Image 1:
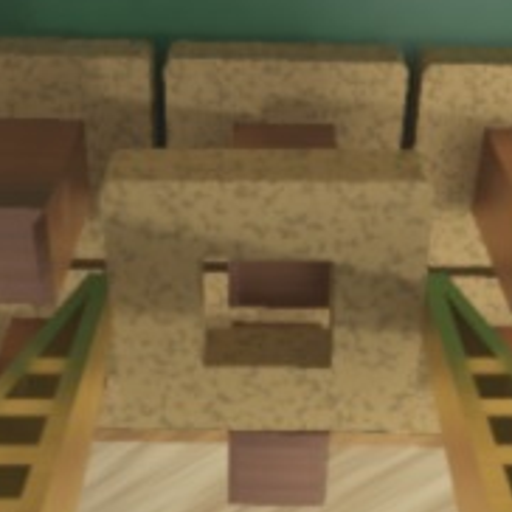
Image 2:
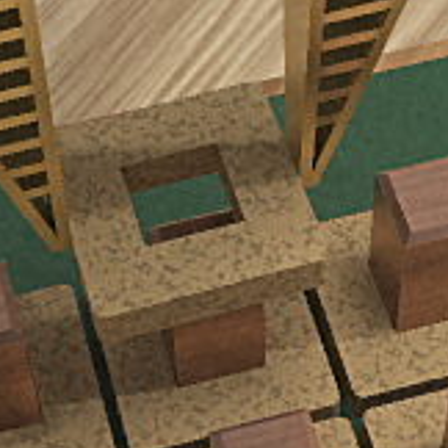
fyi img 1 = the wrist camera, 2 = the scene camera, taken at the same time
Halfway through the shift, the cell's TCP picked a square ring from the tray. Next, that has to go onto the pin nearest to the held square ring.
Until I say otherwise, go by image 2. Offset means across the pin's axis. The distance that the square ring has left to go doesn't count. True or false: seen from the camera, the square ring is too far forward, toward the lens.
False
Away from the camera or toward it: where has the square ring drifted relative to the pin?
Away from it
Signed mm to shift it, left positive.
-3.9 mm
